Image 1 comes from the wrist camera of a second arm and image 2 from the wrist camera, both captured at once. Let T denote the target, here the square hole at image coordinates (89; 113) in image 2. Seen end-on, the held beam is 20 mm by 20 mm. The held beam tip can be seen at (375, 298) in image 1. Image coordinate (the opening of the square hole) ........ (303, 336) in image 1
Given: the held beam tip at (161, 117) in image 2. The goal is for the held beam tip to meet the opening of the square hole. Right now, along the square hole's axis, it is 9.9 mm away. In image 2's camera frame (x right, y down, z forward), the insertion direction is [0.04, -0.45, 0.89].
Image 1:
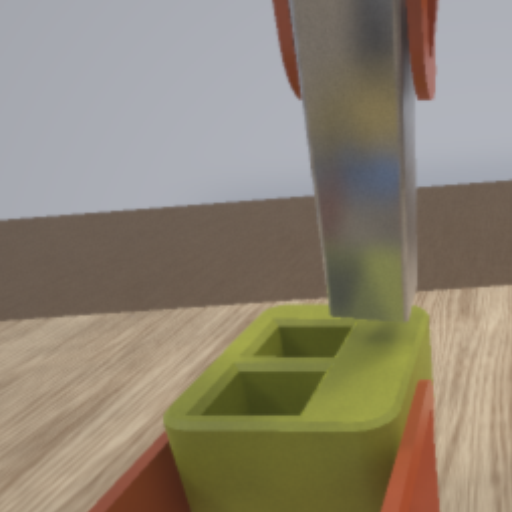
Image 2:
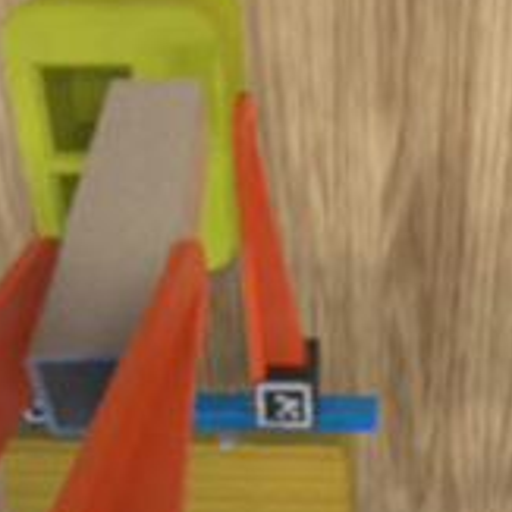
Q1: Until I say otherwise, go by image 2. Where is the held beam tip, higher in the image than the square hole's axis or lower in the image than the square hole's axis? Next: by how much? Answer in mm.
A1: Higher, 3.3 mm

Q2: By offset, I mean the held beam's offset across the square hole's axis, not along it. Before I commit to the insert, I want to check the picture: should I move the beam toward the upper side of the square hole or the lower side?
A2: Move it toward the lower side in the picture.

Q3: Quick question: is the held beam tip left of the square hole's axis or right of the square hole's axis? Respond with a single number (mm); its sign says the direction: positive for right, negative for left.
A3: 19.9

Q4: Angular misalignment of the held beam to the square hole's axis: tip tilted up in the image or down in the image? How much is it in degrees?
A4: Up, 13°

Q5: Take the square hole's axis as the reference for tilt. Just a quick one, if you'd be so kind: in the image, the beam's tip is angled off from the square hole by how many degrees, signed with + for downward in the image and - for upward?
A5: -13°
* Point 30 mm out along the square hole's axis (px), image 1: (284, 225)
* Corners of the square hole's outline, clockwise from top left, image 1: (277, 320), (352, 321), (332, 354), (247, 353)
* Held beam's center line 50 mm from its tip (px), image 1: (362, 100)
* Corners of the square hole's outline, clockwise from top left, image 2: (36, 69), (128, 70), (139, 155), (51, 154)
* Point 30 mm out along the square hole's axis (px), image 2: (44, 166)
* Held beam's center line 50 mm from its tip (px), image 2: (127, 273)
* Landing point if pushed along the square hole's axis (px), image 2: (171, 101)
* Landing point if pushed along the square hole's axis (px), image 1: (379, 332)
